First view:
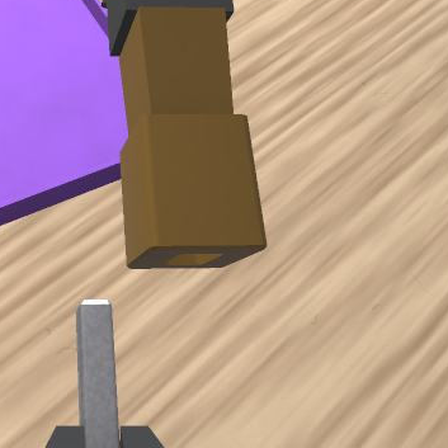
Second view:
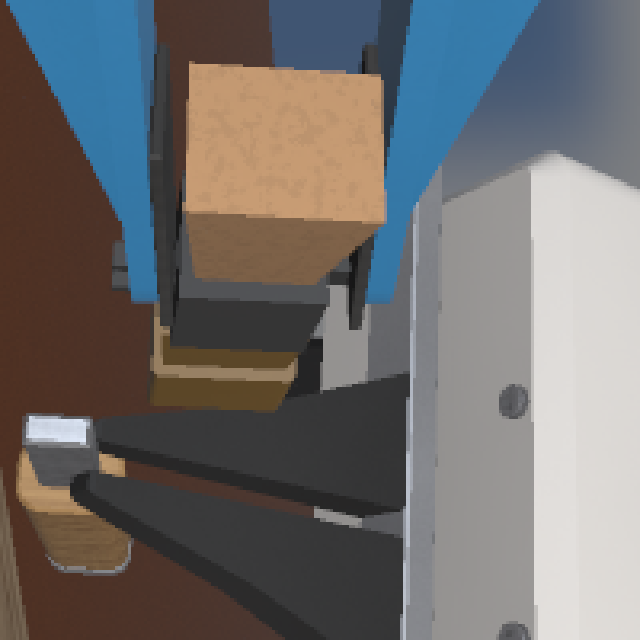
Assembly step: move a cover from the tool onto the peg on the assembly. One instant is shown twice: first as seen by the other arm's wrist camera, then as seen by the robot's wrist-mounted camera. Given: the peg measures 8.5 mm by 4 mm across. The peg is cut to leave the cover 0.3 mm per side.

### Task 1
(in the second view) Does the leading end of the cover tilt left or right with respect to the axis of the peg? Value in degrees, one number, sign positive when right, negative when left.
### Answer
-2.7
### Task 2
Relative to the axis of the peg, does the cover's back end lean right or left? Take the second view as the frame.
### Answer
Right
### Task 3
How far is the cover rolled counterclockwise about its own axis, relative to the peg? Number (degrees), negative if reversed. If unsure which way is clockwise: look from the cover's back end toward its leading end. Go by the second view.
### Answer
1.9
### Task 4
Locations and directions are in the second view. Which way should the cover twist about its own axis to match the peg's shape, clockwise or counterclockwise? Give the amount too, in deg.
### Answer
1.9° clockwise
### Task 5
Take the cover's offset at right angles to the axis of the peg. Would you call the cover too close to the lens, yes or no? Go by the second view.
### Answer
No
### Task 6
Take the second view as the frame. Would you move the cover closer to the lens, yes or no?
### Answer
Yes
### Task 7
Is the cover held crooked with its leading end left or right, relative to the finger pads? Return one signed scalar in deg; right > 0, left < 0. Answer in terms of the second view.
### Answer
-5.9
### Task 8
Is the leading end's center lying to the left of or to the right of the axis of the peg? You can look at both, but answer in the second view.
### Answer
Right
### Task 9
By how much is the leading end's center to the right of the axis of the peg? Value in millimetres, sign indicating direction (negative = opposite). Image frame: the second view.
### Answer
20
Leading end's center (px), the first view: [191, 259]
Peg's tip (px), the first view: [92, 303]
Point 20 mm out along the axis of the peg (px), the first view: [86, 151]
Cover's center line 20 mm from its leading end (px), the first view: [173, 84]
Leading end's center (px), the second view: [214, 363]
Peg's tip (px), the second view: [57, 429]
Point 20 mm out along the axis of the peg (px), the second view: [44, 385]
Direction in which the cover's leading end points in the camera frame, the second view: [-0.08, 0.36, 0.93]
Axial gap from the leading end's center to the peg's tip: 2 mm
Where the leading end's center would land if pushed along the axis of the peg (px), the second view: [213, 367]
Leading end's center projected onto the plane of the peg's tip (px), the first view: [193, 279]
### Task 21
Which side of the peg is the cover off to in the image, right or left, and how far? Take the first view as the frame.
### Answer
Right, 12 mm
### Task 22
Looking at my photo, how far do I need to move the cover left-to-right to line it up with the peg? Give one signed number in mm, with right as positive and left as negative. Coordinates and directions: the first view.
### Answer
-12 mm
